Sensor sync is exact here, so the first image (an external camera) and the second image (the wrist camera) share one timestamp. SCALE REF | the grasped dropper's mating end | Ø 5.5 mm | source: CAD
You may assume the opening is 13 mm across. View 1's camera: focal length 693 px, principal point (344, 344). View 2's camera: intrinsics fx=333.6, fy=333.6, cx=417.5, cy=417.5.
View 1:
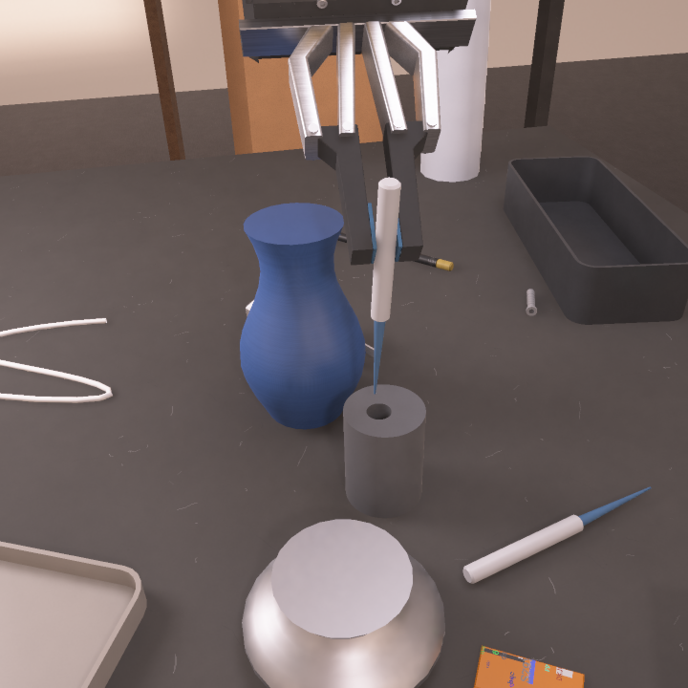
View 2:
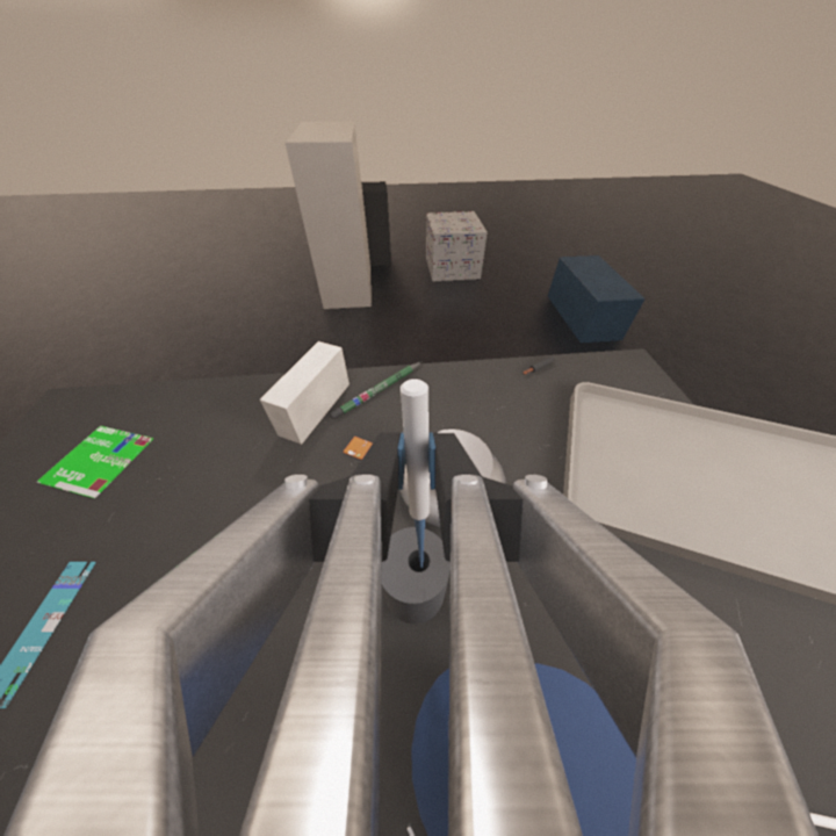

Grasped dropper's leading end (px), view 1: (374, 393)
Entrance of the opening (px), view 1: (379, 411)
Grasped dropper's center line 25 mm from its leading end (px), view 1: (377, 358)
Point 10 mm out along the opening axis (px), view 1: (379, 396)
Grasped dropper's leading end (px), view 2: (421, 566)
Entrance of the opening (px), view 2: (418, 560)
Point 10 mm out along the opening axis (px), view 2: (419, 554)
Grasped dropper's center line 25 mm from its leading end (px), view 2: (420, 543)
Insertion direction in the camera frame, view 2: [0.00, 0.66, 0.75]
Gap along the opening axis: 8 mm
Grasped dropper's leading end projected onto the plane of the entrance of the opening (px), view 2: (421, 570)
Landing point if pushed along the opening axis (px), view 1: (374, 404)

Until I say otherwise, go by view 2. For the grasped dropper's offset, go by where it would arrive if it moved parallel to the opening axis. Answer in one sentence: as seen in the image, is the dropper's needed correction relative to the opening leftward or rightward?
Its needed correction is leftward.

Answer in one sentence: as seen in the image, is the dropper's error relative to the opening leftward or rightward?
Its error is rightward.

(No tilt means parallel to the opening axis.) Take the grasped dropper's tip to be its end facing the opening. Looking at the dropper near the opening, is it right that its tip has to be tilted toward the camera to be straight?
No

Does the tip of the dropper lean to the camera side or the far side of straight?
It leans to the camera side, by 9°.

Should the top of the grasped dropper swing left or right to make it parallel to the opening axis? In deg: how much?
2° right

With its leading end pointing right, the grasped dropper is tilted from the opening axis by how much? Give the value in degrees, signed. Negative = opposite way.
2

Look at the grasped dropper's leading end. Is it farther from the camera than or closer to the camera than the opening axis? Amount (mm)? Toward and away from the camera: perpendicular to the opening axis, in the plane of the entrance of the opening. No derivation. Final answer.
5 mm closer

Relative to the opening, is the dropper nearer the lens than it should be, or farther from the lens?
Nearer

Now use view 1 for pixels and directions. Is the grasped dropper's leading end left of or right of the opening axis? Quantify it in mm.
2 mm left
